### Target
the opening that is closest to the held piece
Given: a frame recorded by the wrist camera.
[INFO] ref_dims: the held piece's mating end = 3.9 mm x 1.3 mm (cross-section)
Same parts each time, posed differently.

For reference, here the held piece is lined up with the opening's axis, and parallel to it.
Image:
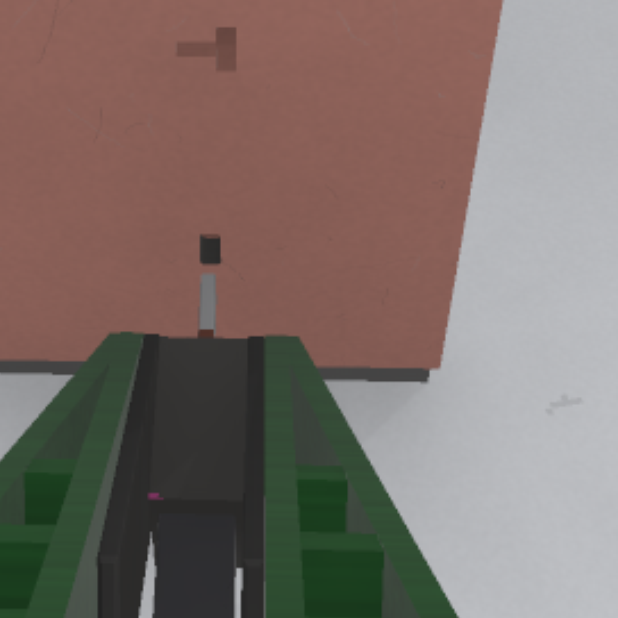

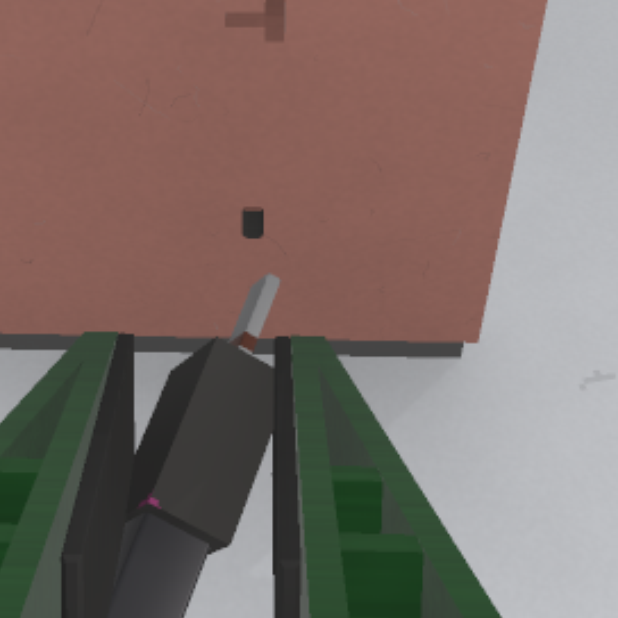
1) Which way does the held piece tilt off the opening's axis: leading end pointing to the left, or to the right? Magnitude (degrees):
19 deg right
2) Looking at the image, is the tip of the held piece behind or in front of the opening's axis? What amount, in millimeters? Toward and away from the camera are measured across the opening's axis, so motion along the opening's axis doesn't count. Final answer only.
0.4 mm in front
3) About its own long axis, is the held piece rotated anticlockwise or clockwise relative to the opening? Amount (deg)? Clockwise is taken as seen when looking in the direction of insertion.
26 deg clockwise
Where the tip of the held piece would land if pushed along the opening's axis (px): (266, 219)
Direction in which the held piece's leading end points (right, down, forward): [0.36, -0.77, 0.53]

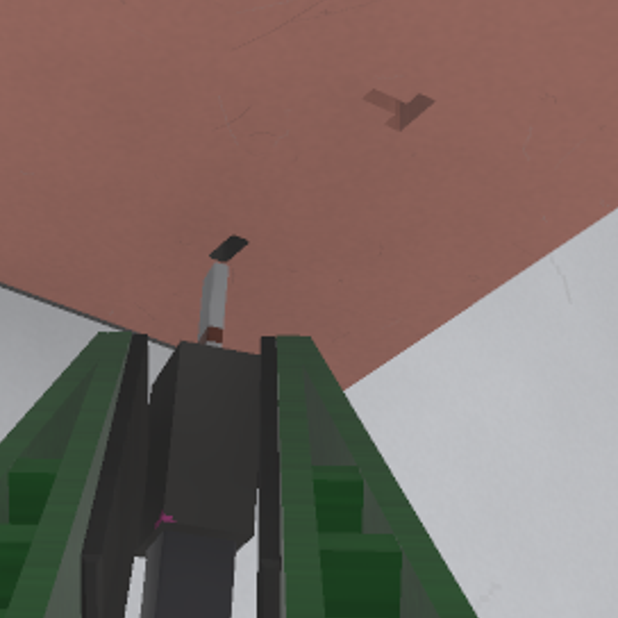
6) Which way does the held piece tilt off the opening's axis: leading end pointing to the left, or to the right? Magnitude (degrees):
0 deg
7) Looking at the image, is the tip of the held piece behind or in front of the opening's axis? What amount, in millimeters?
0.5 mm in front
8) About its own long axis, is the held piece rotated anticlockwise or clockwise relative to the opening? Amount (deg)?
14 deg anticlockwise
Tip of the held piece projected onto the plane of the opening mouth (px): (218, 245)
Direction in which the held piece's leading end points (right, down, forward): [0.09, -0.84, 0.54]

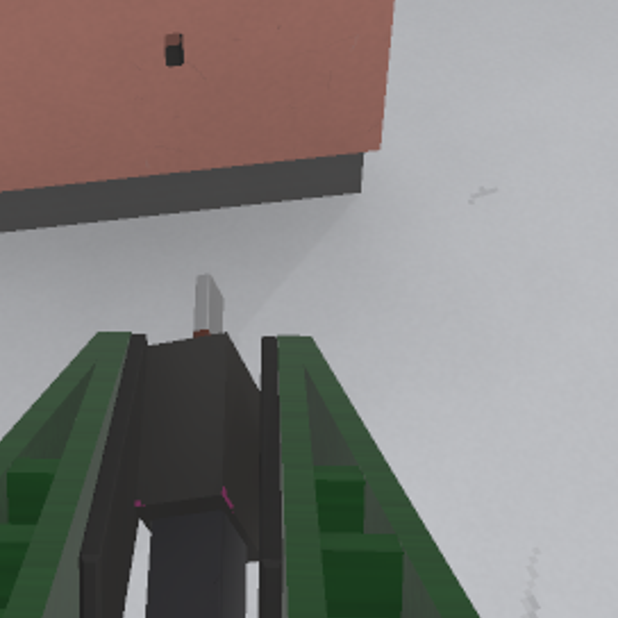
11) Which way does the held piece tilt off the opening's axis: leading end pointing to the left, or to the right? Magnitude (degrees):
10 deg right
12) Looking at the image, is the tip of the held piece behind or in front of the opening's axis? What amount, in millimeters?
2.8 mm behind
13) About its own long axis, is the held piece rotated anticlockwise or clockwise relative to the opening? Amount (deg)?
18 deg anticlockwise
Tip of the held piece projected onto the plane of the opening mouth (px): (172, 70)
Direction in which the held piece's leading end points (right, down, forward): [0.04, -0.72, 0.70]

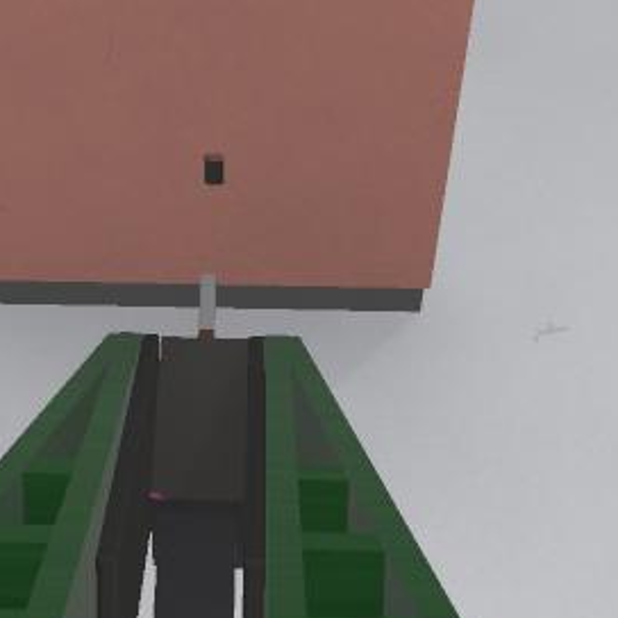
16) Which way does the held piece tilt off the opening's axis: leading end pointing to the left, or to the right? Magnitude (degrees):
0 deg
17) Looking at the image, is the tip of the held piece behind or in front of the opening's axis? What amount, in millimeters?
1.2 mm in front
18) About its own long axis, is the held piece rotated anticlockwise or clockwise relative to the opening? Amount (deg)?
1 deg clockwise
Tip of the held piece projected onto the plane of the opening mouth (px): (214, 160)
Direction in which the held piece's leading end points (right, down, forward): [0.04, -0.72, 0.70]

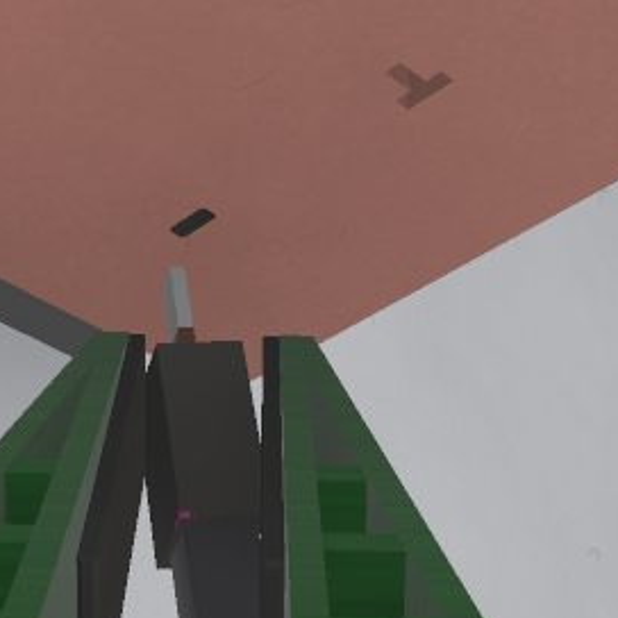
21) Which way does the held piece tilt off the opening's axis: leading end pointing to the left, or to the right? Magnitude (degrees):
7 deg left
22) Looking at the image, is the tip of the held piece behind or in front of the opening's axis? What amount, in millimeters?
3.2 mm behind
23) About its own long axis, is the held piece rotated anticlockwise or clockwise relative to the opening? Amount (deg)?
33 deg anticlockwise
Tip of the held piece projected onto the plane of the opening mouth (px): (172, 244)
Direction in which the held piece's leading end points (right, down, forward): [-0.14, -0.80, 0.59]

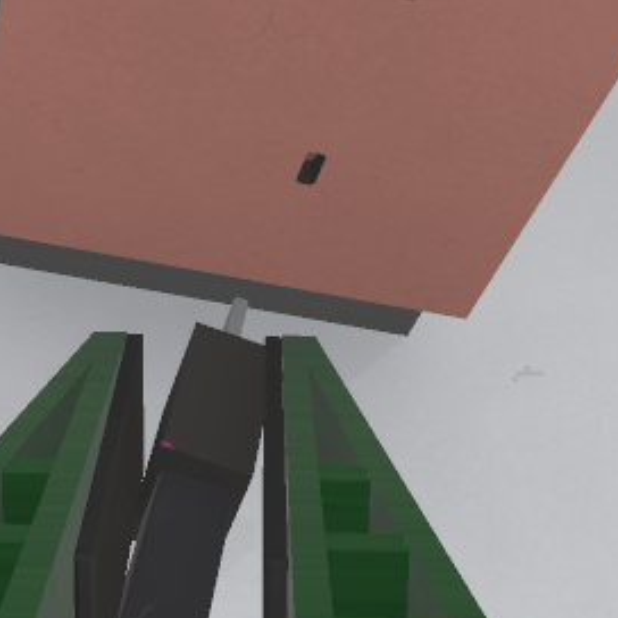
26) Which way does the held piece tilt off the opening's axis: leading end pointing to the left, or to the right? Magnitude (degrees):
7 deg right
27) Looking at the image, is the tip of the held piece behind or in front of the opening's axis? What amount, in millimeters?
3.9 mm behind
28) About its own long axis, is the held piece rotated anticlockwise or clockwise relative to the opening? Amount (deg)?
1 deg clockwise
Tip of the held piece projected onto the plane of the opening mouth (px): (239, 195)
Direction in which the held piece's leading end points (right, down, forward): [0.18, -0.50, 0.85]

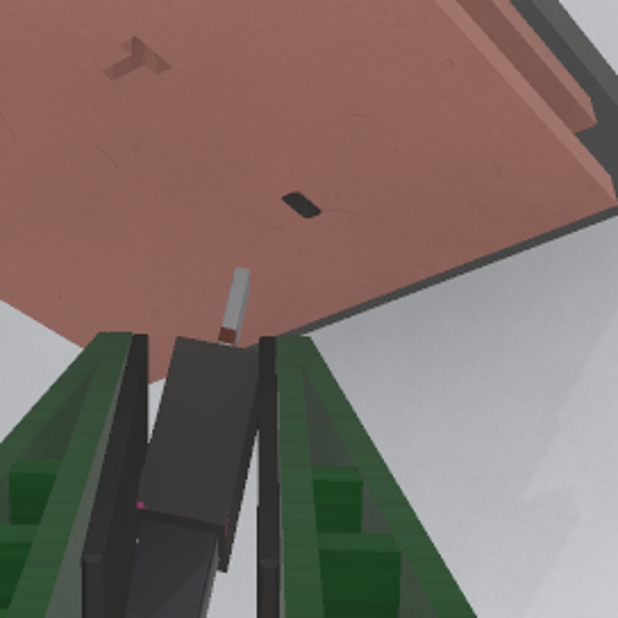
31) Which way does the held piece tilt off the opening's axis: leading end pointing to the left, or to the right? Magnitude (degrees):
15 deg right
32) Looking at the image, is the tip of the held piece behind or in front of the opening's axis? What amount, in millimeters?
1.5 mm behind
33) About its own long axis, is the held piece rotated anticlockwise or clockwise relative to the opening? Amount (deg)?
35 deg clockwise
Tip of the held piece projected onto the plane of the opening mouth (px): (238, 219)
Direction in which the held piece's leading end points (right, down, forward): [0.22, -0.79, 0.57]
